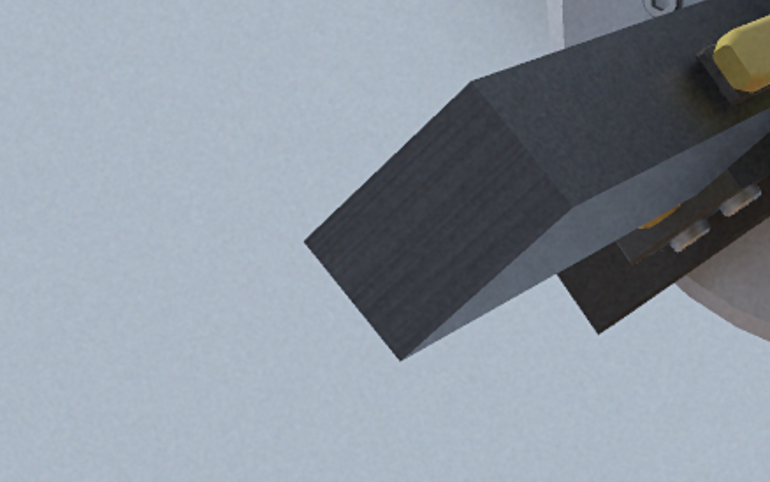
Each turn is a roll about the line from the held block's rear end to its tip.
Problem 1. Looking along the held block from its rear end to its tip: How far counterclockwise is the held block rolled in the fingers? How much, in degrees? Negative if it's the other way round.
-5.0
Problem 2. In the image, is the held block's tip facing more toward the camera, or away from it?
Toward
